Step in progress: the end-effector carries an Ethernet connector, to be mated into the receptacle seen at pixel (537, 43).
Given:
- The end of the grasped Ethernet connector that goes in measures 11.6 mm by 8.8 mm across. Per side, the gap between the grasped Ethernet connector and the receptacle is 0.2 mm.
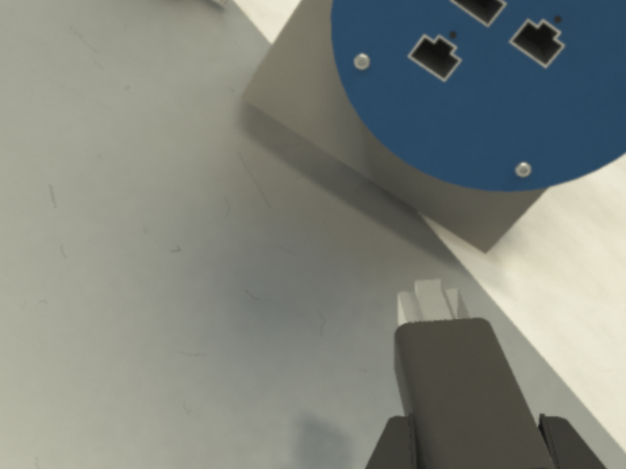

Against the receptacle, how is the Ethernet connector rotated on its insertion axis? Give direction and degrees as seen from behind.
Anticlockwise 36°

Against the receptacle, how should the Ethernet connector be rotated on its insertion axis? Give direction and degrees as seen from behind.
Clockwise 36°

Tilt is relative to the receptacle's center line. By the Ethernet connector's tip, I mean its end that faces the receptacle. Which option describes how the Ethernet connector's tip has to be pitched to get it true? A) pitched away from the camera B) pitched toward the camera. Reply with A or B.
B

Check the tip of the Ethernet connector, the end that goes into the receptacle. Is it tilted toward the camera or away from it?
Away from it

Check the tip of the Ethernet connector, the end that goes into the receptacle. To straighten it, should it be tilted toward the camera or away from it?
Toward the camera

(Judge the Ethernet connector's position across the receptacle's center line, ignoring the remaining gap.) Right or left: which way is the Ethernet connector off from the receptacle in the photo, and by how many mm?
Left, 31.9 mm

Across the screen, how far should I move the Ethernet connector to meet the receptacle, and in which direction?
31.9 mm to the right

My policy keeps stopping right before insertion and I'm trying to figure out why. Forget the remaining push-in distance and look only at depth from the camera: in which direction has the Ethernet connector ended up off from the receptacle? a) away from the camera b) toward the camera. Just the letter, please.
a

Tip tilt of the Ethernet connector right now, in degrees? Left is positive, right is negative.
+11°
